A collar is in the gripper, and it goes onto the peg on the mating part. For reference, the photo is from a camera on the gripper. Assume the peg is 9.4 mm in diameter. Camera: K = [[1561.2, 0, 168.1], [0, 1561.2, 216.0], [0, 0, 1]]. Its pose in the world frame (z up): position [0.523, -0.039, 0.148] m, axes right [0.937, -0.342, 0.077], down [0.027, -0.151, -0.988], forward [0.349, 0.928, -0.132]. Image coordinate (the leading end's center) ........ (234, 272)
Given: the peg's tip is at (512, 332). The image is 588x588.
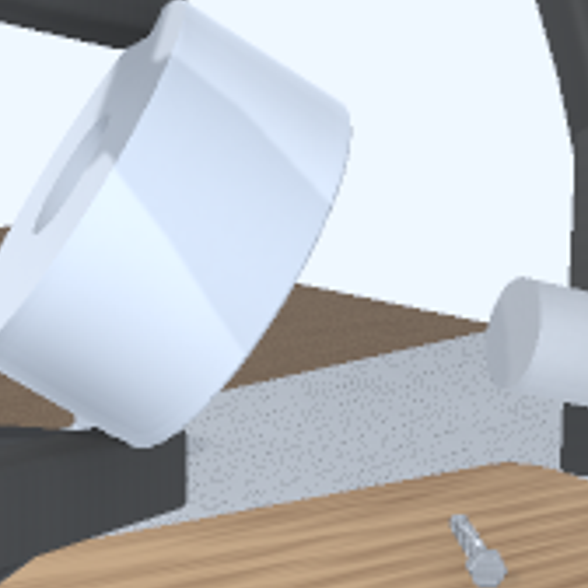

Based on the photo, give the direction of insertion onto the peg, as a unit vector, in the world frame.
[0.98, -0.14, -0.17]
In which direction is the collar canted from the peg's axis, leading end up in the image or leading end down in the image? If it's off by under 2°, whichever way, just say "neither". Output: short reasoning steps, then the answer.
Leading end at (234, 272)
10 mm back along its center line: (129, 209)
If it were straight, that would be at (115, 246)
The difference has a component of 40.1 px up in the image
At about 12.67 px/mm, that's 40.1 / 12.67 = 3.2 mm
Its tail end leans asin(3.2 / 10) = 19° that way, so its leading end points down in the image
So: down
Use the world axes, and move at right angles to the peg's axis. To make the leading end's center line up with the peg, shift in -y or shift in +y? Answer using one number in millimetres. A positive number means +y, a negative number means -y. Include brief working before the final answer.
Move down in the image ≈ 0.0 mm, along [-0.18, -0.10, -0.98]
Move away from the camera ≈ -1.8 mm, along [0.12, 0.98, -0.12]
y: 0.0 × -0.1 + -1.8 × 0.98 = -1.8 mm
So: -1.8
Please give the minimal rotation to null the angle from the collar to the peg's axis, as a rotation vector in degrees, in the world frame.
[-2, -18, 3]
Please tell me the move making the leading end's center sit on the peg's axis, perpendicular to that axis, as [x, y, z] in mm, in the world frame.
[-0.2, -1.8, 0.2]
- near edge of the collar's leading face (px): (295, 285)
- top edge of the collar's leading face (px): (332, 102)
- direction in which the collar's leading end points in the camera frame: [0.83, 0.51, 0.21]
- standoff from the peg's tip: 23.9 mm
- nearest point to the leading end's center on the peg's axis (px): (240, 274)
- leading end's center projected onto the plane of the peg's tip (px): (502, 330)
